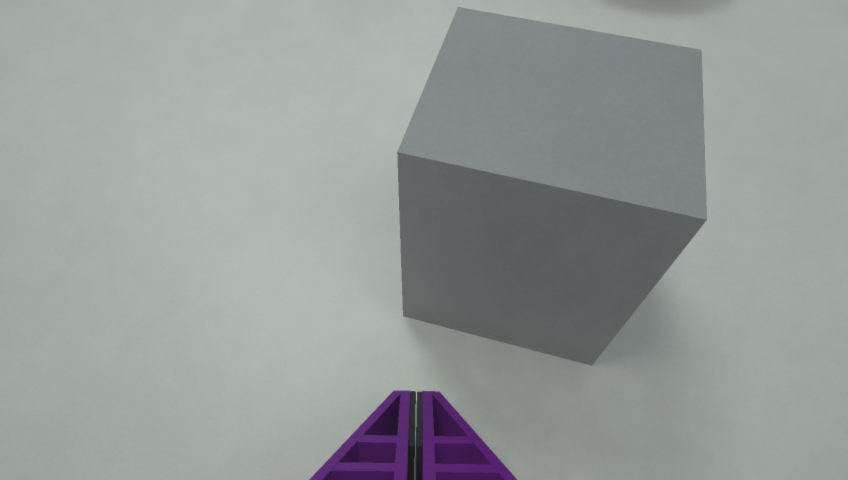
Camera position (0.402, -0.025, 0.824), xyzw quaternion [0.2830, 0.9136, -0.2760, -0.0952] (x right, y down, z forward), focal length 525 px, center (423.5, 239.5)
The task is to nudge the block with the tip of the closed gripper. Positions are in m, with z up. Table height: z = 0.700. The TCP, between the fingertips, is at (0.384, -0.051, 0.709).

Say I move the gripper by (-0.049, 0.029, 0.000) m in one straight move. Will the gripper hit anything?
No.

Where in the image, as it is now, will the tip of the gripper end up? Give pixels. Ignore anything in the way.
(672, 392)
